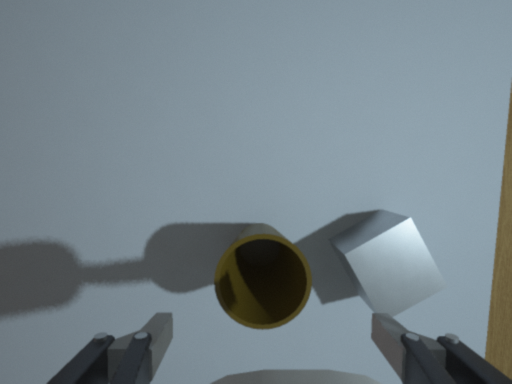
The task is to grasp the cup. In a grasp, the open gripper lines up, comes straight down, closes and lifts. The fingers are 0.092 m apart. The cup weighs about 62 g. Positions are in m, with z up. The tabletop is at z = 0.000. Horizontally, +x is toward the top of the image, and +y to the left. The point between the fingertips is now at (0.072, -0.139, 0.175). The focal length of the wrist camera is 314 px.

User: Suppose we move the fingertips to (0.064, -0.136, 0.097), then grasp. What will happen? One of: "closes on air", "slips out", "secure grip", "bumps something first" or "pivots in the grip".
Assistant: secure grip

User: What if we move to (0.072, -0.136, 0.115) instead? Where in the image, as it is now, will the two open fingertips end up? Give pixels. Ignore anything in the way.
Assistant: (191, 280) and (332, 281)

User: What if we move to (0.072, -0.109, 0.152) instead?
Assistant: (128, 304) and (300, 305)

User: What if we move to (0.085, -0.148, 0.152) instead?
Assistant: (200, 279) and (372, 279)
